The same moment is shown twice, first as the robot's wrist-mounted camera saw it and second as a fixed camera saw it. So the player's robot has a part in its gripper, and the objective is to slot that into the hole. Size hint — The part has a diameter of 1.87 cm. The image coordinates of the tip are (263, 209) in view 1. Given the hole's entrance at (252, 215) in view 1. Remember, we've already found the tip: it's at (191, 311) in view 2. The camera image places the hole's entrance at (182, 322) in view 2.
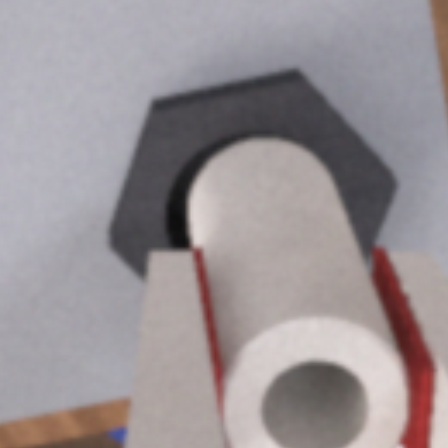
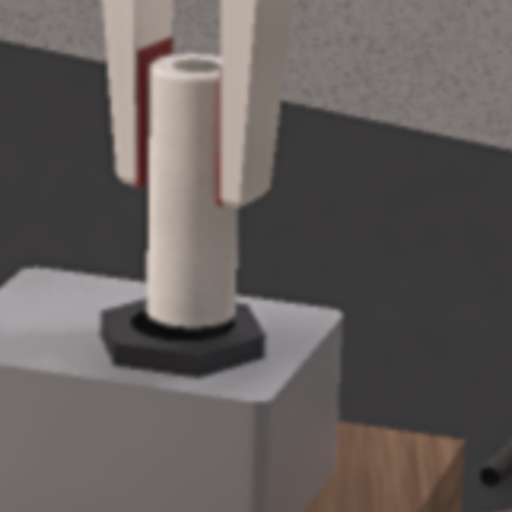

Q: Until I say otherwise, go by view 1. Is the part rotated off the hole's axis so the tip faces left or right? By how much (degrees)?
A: 0.4° right
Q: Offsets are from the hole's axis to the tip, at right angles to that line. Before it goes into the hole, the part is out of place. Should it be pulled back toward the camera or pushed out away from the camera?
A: Pushed out
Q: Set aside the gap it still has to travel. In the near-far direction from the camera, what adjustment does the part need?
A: Move it farther from the camera.
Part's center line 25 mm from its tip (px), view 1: (283, 286)
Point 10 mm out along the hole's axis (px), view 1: (260, 244)
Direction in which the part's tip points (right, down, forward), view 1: [0.01, -0.35, 0.94]
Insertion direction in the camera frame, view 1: [0.00, -0.35, 0.94]
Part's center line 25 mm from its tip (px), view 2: (193, 202)
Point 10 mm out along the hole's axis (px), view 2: (183, 279)
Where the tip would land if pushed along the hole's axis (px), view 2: (191, 321)
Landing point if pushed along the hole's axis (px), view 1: (261, 202)
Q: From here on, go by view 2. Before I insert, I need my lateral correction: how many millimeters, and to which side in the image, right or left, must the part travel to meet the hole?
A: 1.8 mm, left
